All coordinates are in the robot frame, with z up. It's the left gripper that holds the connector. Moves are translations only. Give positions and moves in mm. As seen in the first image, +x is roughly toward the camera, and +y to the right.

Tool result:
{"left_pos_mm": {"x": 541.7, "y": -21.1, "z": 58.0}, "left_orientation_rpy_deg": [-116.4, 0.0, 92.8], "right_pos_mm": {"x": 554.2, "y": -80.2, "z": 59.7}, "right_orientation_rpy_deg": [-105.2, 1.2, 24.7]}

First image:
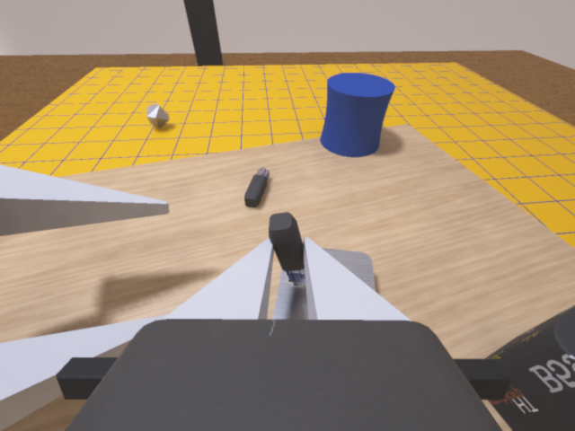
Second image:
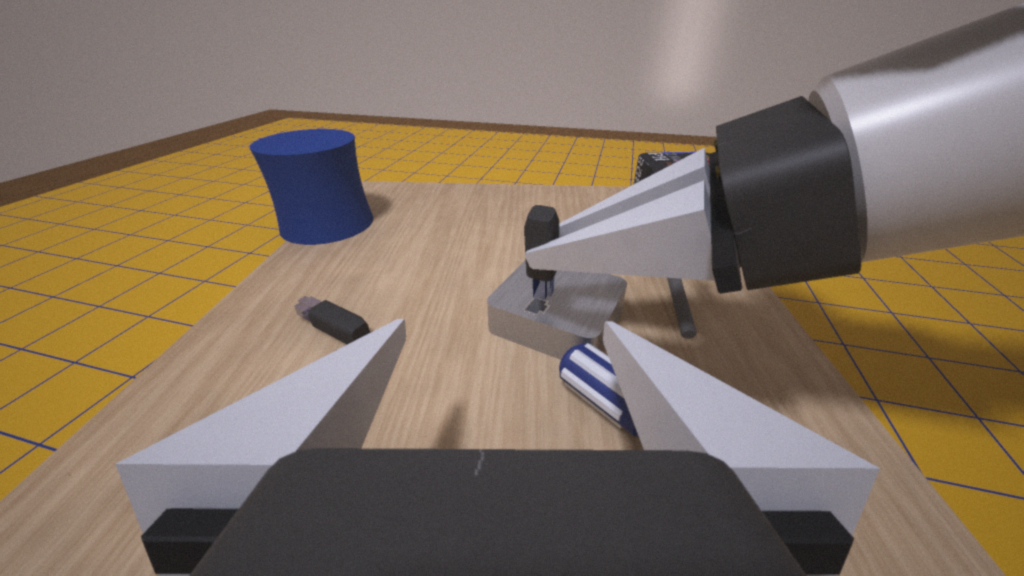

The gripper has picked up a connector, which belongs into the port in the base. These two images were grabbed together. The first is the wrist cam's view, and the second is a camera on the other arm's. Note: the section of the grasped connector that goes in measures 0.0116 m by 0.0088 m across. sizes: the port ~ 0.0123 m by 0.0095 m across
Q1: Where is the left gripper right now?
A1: {"x": 541.7, "y": -21.1, "z": 58.0}
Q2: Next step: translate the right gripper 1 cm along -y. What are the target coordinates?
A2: {"x": 554.2, "y": -90.2, "z": 59.7}
